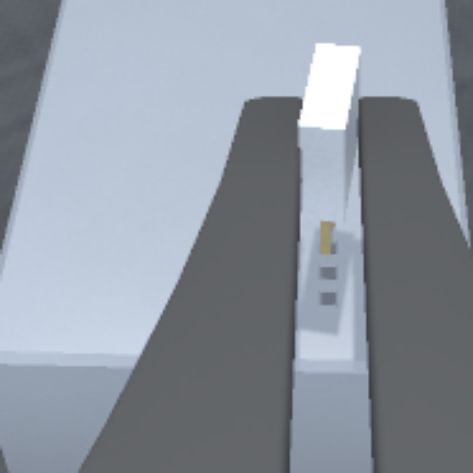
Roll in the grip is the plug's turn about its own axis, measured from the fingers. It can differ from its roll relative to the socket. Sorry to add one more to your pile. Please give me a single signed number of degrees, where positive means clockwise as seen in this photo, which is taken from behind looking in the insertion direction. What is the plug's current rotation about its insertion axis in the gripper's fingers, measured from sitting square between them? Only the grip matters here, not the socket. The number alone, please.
8

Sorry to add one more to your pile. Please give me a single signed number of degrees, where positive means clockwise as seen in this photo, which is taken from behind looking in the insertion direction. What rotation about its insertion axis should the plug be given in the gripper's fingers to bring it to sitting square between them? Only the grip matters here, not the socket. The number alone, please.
-8

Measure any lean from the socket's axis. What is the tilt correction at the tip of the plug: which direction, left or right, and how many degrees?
Left, 3°

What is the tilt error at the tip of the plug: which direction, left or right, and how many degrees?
Right, 3°

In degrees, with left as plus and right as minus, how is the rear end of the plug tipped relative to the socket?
+3°

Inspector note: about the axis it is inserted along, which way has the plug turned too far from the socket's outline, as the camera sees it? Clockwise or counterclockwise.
clockwise

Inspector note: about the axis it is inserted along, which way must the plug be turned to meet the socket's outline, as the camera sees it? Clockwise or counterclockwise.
counterclockwise

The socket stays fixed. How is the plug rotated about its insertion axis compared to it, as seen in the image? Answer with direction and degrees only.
clockwise 8 degrees

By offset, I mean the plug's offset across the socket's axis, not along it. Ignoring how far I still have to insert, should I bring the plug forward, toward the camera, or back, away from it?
I should bring it forward.

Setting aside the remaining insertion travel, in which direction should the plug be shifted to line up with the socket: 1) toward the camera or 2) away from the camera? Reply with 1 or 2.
1
